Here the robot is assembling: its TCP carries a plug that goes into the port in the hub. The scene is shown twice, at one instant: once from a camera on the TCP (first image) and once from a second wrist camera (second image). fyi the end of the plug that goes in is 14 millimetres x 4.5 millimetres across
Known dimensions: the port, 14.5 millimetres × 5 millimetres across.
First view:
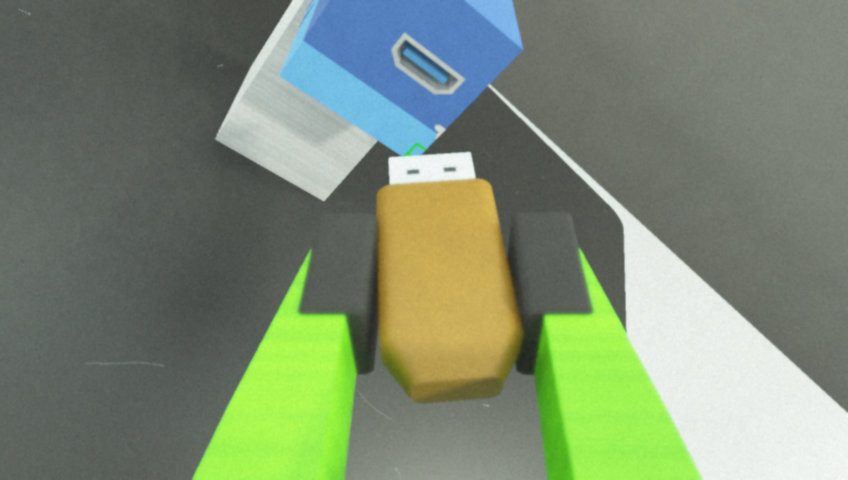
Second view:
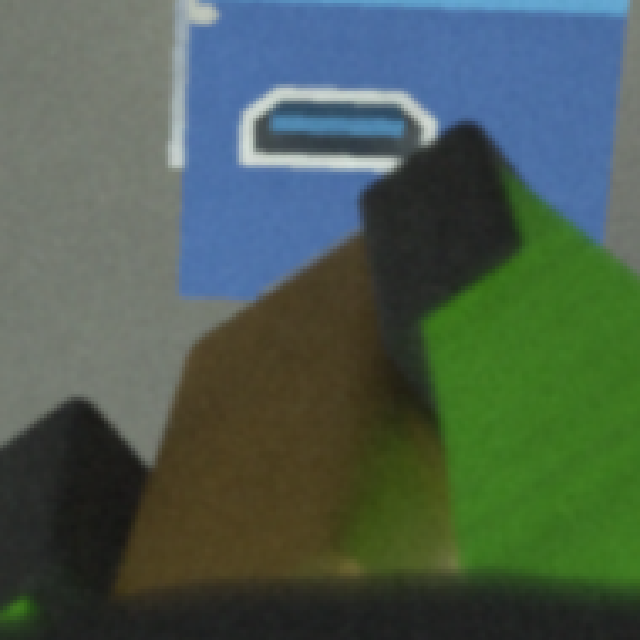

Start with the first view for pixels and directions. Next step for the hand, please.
Swing the plug's back end 5 degrees left and 4 degrees toward the camera, pivoting on its tip. Twist it 40 degrees clockwise, as seen from its back end. Move the plug 1 mm left and 2 mm toward the camera. Then guide it straight in.
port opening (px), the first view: [425, 68]
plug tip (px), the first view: [429, 164]
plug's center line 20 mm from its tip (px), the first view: [439, 250]
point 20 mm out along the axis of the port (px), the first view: [423, 119]
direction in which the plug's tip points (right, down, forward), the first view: [-0.07, -0.74, 0.67]
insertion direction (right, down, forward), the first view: [0.02, -0.69, 0.72]
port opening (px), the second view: [338, 129]
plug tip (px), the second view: [334, 277]
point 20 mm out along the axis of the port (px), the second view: [353, 218]
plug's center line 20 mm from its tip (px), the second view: [313, 414]
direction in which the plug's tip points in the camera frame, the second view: [0.10, -0.27, 0.96]
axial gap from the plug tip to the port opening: 32 mm
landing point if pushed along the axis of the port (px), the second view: [314, 124]
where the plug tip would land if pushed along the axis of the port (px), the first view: [431, 75]
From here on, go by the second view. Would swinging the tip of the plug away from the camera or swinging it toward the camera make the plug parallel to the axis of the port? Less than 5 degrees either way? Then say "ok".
ok
